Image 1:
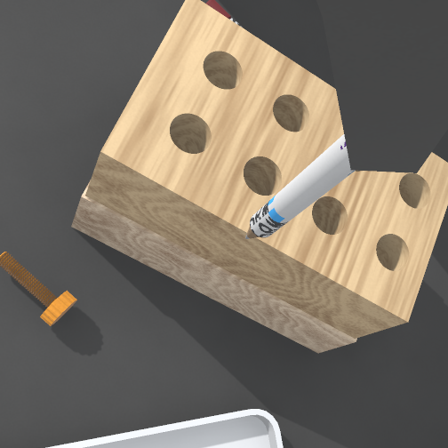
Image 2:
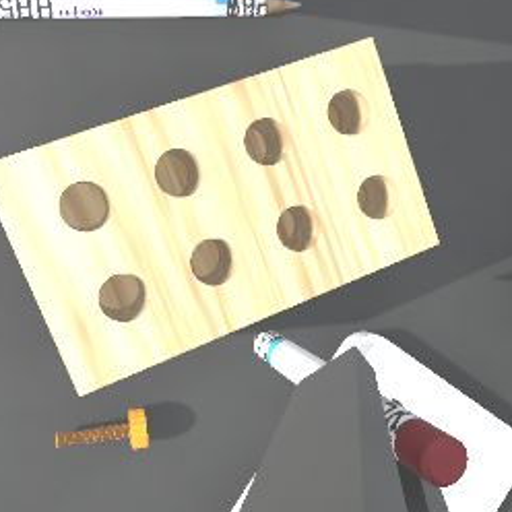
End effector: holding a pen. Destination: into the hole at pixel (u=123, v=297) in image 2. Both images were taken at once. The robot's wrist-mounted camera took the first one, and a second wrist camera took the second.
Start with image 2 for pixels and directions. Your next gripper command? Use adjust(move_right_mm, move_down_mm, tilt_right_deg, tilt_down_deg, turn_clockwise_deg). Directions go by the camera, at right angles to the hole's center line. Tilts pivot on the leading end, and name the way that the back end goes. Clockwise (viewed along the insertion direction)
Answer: adjust(-37.0, -12.9, 0, 0, 0)
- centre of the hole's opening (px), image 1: [190, 133]
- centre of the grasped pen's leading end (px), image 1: [246, 237]
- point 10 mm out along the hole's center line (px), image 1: [198, 120]
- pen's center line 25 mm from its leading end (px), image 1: [275, 214]
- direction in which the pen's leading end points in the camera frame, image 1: [-0.41, 0.17, 0.90]
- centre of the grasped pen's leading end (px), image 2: [256, 337]
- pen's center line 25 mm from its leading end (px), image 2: [277, 351]
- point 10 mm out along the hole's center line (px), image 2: [126, 301]
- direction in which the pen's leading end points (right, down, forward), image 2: [-0.36, -0.09, 0.93]
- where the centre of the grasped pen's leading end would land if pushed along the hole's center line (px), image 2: [253, 335]
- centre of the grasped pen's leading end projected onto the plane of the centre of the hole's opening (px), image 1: [242, 241]
